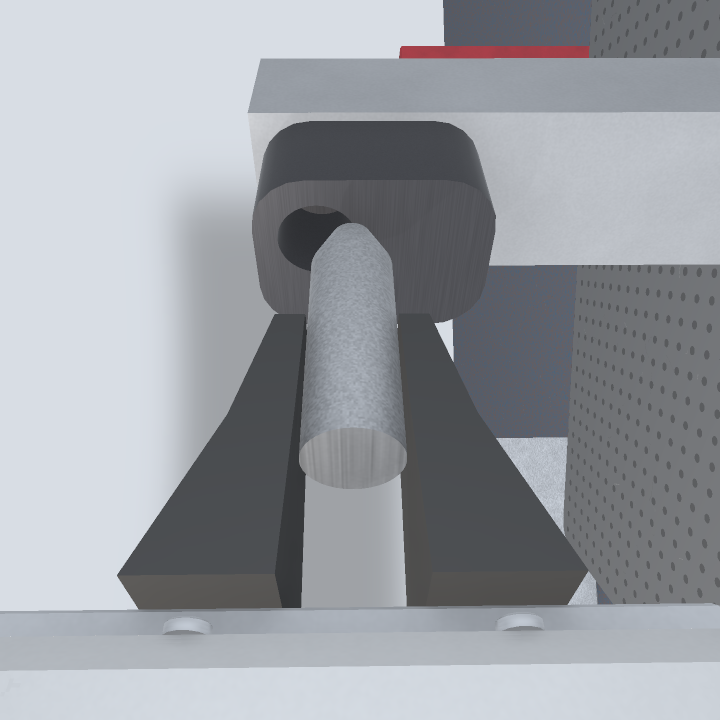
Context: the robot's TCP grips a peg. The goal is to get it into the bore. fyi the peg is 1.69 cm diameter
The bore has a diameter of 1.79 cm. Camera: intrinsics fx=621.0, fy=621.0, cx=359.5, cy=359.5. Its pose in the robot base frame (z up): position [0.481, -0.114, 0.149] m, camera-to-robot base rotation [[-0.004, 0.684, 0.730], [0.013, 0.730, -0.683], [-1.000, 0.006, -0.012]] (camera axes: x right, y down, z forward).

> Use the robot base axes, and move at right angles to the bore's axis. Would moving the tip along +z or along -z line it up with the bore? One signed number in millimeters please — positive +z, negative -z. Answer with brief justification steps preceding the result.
Move right ≈ -7.5 mm, along [0.05, 0.00, -1.00]
Move to the far side ≈ 2.0 mm, along [1.00, 0.00, 0.05]
z: -7.5 × -1.0 + 2.0 × 0.05 = 7.6 mm
So: 7.6

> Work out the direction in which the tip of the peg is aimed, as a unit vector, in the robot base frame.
[0.00, -1.00, 0.00]

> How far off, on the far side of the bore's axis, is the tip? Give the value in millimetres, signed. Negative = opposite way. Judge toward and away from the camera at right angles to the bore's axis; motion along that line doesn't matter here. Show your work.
Tip at [351, 240], bore at [317, 240]
Gap along the axis ≈ 2.3 mm
Pushed straight in, it lands at [351, 234]
Its miss has a component of 7.3 px to the near side
Scale that way ≈ 3.72 px/mm
Offset = 7.3 / 3.72 = 2.0 mm
So: -2.0

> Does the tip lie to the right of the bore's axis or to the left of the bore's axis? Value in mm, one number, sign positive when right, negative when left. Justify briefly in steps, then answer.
Tip at [351, 240], bore at [317, 240]
Gap along the axis ≈ 2.3 mm
Pushed straight in, it lands at [351, 234]
Its miss has a component of 33.7 px right
Scale that way ≈ 4.51 px/mm
Offset = 33.7 / 4.51 = 7.5 mm
So: 7.5

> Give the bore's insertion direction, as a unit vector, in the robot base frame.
[0.00, -1.00, 0.00]

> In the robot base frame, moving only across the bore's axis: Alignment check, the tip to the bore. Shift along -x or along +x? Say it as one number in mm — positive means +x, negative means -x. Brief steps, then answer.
Move right ≈ -7.5 mm, along [0.05, 0.00, -1.00]
Move to the far side ≈ 2.0 mm, along [1.00, 0.00, 0.05]
x: -7.5 × 0.05 + 2.0 × 1.0 = 1.6 mm
So: 1.6

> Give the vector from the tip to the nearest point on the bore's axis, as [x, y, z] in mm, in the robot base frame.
[1.6, 0.0, 7.6]
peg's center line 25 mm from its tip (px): [352, 318]
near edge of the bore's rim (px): [317, 205]
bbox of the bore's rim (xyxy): [277, 205, 357, 271]
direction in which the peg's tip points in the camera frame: [-0.01, -0.73, 0.68]
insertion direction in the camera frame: [-0.01, -0.73, 0.68]
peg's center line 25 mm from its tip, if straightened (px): [352, 318]
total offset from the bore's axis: 7.7 mm
